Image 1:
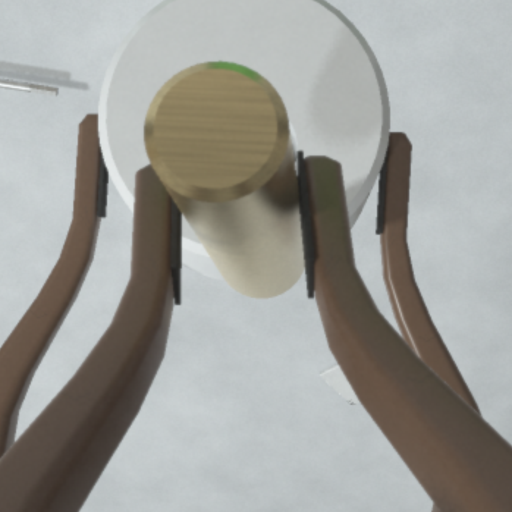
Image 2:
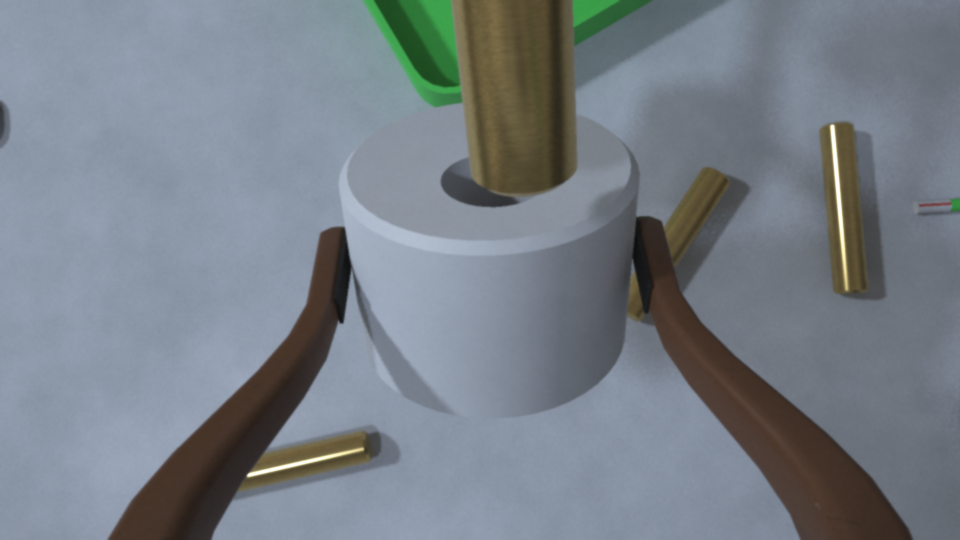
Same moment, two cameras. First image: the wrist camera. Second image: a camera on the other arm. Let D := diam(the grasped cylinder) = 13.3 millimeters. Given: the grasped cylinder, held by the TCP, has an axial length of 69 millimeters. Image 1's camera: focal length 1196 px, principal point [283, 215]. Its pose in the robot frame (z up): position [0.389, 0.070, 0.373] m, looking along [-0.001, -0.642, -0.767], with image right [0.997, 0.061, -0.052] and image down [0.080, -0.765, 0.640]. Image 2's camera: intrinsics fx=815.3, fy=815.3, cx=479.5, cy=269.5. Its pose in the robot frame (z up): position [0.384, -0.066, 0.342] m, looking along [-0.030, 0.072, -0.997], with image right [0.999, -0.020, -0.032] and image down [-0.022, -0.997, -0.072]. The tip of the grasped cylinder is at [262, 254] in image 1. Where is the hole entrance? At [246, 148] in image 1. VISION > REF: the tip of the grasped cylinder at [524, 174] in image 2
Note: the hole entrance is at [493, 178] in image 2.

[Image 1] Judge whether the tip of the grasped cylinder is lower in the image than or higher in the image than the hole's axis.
Lower
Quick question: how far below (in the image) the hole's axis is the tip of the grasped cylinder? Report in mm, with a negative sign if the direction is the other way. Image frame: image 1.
18
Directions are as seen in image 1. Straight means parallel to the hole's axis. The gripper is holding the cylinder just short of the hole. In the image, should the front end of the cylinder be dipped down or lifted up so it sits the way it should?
up
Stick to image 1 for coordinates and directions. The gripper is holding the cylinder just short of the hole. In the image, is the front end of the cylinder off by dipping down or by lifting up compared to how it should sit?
down
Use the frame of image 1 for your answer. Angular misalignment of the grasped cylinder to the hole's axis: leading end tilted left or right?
Right
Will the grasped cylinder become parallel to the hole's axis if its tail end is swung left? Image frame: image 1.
No
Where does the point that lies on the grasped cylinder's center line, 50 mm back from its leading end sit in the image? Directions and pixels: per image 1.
[233, 176]
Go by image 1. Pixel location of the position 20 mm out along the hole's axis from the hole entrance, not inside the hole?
[244, 116]
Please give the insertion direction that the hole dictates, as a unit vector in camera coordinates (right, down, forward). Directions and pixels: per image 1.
[-0.01, 0.16, 0.99]
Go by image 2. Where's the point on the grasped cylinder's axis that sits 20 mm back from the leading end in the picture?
[512, 13]
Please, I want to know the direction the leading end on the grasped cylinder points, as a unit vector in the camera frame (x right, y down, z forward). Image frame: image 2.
[0.09, 0.82, 0.57]
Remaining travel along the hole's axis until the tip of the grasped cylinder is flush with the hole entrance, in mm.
11 mm
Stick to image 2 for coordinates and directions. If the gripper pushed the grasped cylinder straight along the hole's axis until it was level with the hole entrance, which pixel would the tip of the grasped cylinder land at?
[524, 247]
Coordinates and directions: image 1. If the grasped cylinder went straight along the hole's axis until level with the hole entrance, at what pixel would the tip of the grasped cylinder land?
[262, 264]
